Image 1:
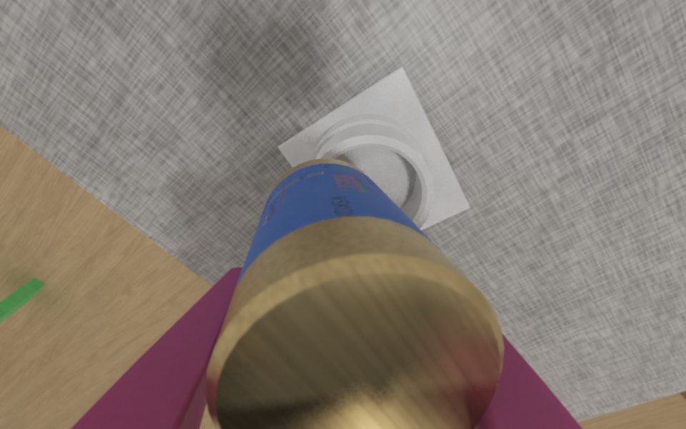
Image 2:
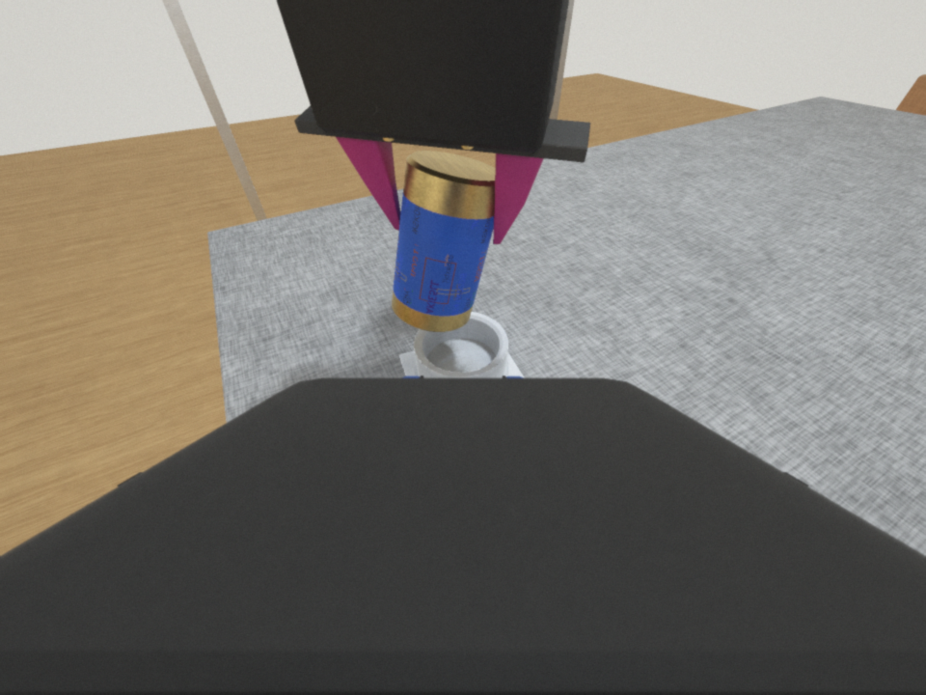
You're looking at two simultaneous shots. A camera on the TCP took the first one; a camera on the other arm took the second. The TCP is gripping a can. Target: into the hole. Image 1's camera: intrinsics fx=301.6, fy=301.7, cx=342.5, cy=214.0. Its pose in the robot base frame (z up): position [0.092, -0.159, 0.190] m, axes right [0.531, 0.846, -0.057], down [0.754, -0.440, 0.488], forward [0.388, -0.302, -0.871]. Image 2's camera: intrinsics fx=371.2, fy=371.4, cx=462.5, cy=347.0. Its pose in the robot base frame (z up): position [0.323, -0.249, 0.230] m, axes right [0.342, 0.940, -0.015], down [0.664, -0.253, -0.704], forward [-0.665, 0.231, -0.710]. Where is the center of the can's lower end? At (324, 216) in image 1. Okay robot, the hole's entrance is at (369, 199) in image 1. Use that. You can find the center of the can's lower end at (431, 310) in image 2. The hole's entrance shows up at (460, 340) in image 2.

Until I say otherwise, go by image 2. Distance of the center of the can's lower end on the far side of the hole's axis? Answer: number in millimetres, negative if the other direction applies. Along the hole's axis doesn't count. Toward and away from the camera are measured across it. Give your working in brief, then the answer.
Image 2: leading end at (431, 310), hole at (460, 340)
Image 1: leading end at (324, 216), hole at (369, 199)
Let g be the gap along the axis, d the offset away from image 2's camera, and s the offset to the right in image 2
s ≈ -18.5 mm
In image 2 it looks 20.5 mm out along the axis: 0.72 g + 0.7 d + 0.04 s = 20.5
In image 1 it looks 6.5 mm out along the axis: 0.44 g - 0.88 d - 0.18 s = 6.5
Solving: g = 22.2 mm, d = 7.5 mm
Final answer: 7.5

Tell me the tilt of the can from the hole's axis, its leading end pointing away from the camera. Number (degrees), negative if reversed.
-6

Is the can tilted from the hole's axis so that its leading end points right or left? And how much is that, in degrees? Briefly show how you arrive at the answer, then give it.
Leading end at (431, 310)
50 mm back along its center line: (444, 236)
If it were straight, that would be at (424, 239)
The difference has a component of 20.3 px right
At about 1.79 px/mm, that's 20.3 / 1.79 = 11.3 mm
Its rear end leans asin(11.3 / 50) = 13° that way, so its leading end points left
Final answer: left, 13°
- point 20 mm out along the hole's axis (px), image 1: (370, 219)
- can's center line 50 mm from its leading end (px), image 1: (338, 276)
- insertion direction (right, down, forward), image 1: [0.06, -0.49, 0.87]
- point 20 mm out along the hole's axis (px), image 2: (460, 318)
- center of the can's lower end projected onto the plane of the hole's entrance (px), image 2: (433, 334)
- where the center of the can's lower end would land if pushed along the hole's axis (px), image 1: (329, 194)

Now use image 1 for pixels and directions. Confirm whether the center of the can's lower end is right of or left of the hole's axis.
left

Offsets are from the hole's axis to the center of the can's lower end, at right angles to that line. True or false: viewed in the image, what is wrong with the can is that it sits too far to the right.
False
